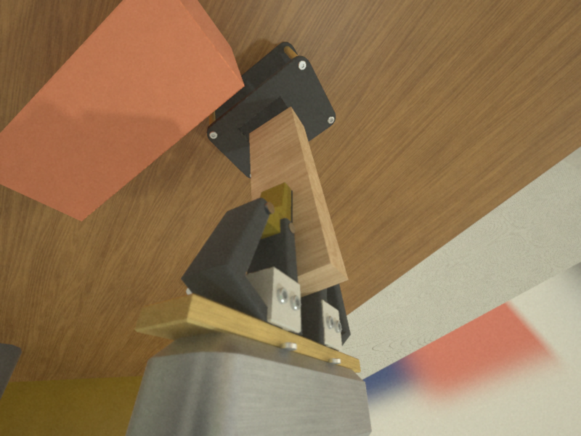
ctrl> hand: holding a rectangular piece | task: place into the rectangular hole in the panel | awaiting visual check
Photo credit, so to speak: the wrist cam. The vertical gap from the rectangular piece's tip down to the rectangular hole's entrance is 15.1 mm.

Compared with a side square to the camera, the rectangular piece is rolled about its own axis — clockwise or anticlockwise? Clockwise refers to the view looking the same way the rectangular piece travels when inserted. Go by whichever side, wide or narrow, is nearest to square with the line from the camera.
Anticlockwise

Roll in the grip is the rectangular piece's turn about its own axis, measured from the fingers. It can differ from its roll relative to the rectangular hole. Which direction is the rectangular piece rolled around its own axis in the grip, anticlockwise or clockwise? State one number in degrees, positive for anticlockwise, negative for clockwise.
0

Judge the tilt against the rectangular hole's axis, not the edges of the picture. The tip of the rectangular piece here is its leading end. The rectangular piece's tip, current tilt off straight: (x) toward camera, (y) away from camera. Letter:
x

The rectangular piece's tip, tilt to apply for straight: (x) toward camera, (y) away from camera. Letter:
y

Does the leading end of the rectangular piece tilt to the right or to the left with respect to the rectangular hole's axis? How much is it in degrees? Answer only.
Right, 8°

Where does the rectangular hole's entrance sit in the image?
(267, 125)

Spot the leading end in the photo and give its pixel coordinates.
(276, 130)

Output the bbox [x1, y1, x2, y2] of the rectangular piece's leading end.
[249, 106, 304, 151]

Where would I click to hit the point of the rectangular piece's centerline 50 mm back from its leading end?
(284, 176)

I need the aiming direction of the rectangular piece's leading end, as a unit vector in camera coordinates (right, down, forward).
[-0.13, -0.76, 0.64]

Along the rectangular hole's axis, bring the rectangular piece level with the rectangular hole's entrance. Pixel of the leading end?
(272, 121)
